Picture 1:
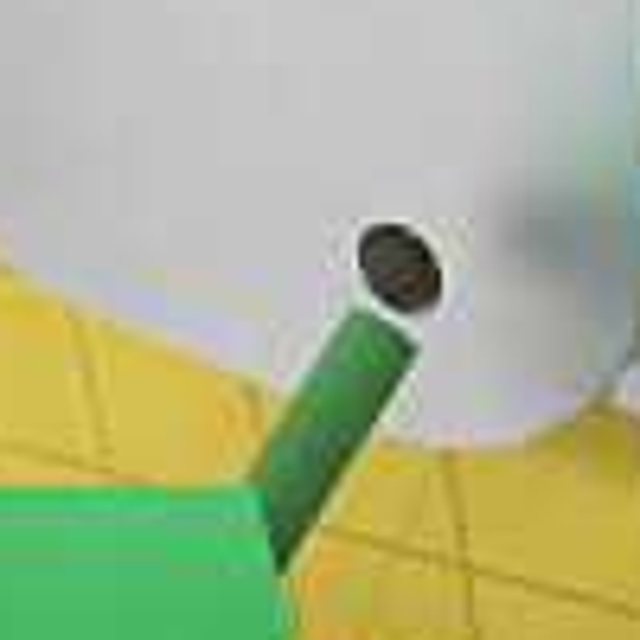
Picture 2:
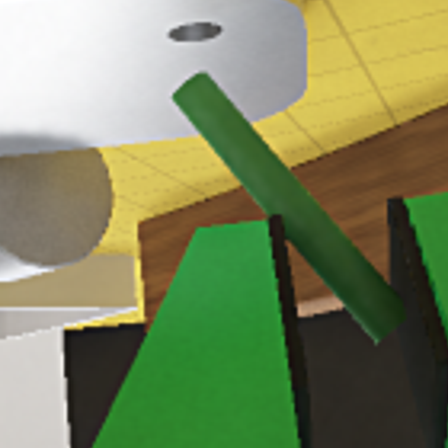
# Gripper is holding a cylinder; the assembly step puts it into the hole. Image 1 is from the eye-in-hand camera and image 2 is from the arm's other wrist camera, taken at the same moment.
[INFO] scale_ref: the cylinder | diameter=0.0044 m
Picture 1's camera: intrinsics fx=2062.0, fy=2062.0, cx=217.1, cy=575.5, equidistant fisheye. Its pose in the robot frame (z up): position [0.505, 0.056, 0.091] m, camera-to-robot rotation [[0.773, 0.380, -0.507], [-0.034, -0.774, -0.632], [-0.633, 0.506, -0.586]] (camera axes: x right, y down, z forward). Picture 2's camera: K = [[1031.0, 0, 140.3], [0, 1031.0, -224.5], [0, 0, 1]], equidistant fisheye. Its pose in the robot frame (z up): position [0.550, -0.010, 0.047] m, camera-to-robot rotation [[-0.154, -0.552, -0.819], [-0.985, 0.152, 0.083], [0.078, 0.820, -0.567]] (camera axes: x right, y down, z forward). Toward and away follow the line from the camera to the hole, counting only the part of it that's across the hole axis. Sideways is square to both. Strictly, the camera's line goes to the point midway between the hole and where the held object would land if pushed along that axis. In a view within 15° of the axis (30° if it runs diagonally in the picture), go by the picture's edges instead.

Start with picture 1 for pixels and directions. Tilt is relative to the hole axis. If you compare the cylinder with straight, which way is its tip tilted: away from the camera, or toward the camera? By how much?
Toward the camera, 24 degrees
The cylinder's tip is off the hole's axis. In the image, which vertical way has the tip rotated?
Up
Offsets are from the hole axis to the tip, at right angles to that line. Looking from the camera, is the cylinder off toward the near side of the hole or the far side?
Near side
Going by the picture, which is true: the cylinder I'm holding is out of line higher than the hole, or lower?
lower
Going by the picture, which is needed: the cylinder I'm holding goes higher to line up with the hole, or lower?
higher
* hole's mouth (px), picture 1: [399, 270]
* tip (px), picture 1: [382, 332]
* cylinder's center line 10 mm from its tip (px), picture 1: [283, 491]
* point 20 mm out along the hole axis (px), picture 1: [165, 437]
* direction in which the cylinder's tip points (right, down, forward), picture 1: [0.52, -0.84, 0.17]
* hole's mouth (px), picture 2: [195, 32]
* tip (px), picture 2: [189, 86]
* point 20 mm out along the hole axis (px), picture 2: [215, 220]
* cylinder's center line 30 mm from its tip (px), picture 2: [388, 320]
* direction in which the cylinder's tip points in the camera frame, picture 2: [-0.58, -0.62, 0.52]
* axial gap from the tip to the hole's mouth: 0.007 m
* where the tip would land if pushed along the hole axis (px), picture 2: [182, 21]
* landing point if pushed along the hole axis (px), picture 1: [456, 278]
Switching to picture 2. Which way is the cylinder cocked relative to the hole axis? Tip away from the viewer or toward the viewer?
away
